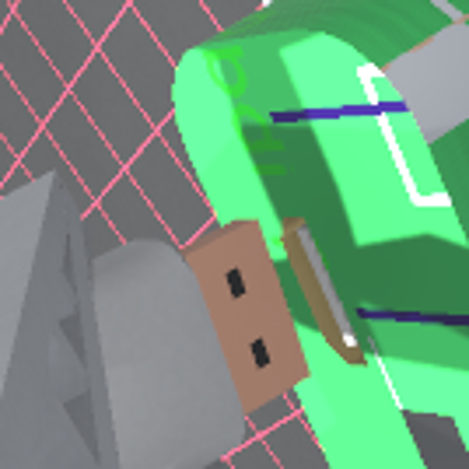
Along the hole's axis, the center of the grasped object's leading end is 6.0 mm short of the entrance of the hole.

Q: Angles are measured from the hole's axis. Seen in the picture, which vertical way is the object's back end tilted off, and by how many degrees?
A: Up, 4°

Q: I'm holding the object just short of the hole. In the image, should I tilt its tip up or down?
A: Up

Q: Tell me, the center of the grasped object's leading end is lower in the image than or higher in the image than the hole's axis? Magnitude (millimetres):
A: 2 mm higher

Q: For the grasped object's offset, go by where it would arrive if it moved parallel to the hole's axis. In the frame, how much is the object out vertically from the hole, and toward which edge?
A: 2 mm, toward the top edge

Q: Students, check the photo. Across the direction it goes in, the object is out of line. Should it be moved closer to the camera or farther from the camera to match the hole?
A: Farther

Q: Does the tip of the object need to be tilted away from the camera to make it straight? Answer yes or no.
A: no

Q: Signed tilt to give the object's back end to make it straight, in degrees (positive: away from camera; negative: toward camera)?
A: +6°

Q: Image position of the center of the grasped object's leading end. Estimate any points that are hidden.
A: [269, 296]

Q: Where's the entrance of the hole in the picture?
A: [319, 292]

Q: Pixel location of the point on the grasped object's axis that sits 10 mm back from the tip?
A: [177, 347]

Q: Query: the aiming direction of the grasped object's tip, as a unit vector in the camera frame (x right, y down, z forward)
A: [0.78, -0.41, 0.46]

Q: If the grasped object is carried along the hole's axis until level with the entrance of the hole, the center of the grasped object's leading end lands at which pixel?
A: [322, 260]
